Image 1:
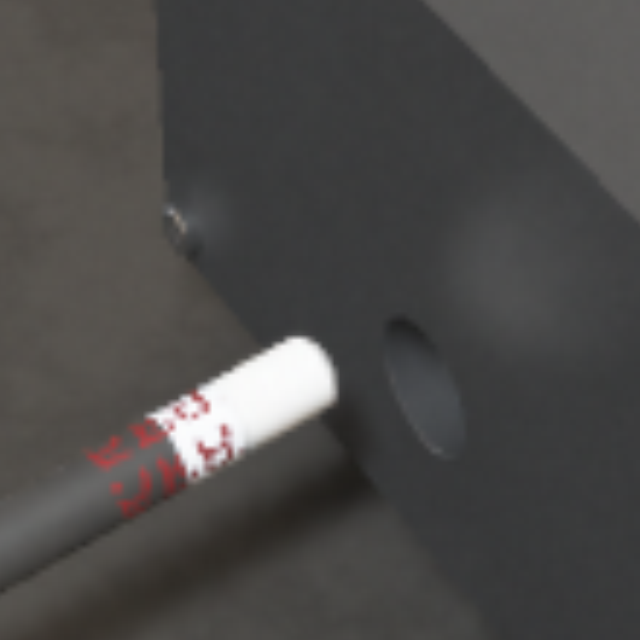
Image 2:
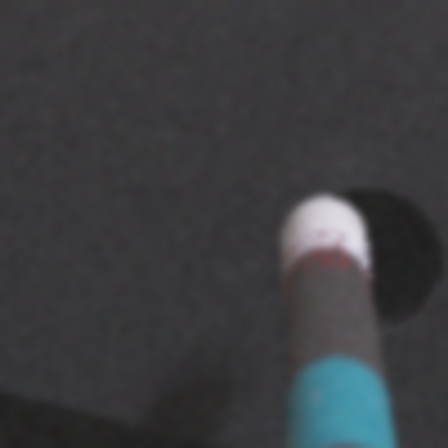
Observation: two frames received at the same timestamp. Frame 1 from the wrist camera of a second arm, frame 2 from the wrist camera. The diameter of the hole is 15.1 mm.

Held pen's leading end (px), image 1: [320, 366]
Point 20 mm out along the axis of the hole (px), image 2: [369, 298]
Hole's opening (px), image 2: [369, 262]
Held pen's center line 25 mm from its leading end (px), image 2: [329, 304]
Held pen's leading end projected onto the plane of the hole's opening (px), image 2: [325, 222]
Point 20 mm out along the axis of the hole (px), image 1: [251, 465]
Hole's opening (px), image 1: [423, 387]
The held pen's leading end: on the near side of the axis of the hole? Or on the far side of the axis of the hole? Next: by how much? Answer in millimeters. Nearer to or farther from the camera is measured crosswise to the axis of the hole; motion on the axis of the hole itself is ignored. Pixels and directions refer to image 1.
1 mm to the far side
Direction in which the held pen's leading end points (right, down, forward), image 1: [0.78, -0.43, 0.45]
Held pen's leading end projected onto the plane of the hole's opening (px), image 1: [394, 334]
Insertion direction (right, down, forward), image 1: [0.82, -0.35, 0.46]
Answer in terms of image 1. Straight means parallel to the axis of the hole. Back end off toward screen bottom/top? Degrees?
Toward screen bottom, 5°
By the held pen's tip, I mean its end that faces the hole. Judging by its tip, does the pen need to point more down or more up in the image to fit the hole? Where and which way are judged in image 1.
down
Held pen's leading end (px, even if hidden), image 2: [323, 235]
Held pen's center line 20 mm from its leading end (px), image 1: [152, 461]
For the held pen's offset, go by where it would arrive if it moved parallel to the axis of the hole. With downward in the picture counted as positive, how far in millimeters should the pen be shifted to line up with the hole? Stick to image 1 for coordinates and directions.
+6 mm
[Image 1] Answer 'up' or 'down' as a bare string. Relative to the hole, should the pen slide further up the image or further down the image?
down
